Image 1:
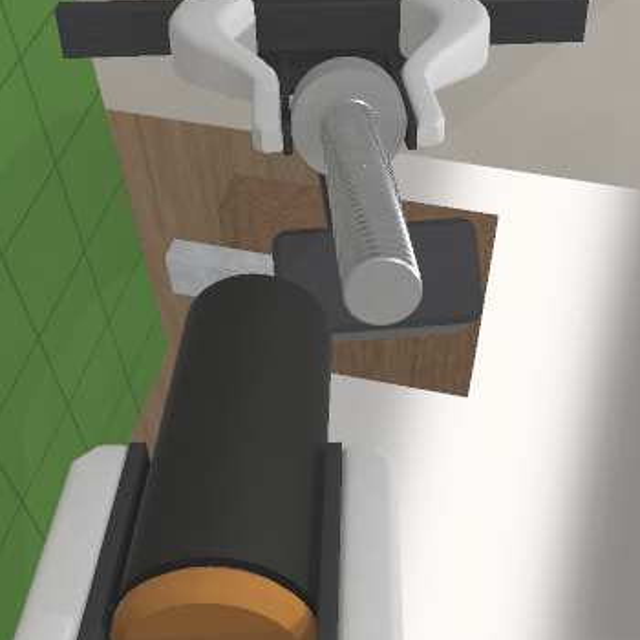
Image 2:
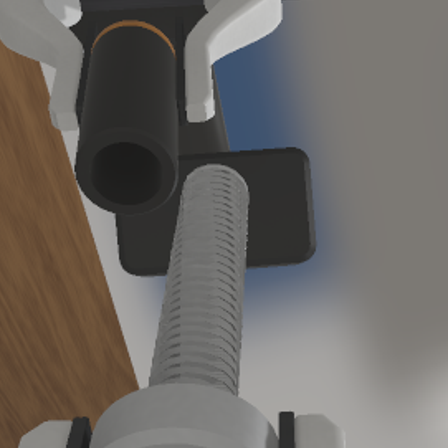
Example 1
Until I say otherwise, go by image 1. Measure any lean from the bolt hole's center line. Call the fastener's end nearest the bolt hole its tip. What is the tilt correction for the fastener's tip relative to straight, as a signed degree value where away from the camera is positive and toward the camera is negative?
+4°

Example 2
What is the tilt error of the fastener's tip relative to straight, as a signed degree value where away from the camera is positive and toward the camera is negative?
-4°

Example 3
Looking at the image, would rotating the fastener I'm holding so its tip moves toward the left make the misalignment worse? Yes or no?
No

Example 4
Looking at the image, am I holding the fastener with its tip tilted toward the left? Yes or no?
No

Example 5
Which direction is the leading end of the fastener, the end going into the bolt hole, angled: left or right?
right

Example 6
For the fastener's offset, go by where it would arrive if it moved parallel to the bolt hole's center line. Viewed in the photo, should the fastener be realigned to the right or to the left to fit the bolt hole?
Left

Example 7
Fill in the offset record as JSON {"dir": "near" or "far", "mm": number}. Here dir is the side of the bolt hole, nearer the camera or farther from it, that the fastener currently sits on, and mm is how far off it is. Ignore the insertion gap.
{"dir": "far", "mm": 1.2}

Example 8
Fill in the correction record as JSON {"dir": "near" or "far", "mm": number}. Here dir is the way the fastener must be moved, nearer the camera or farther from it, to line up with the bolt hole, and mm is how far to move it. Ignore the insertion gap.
{"dir": "near", "mm": 1.2}
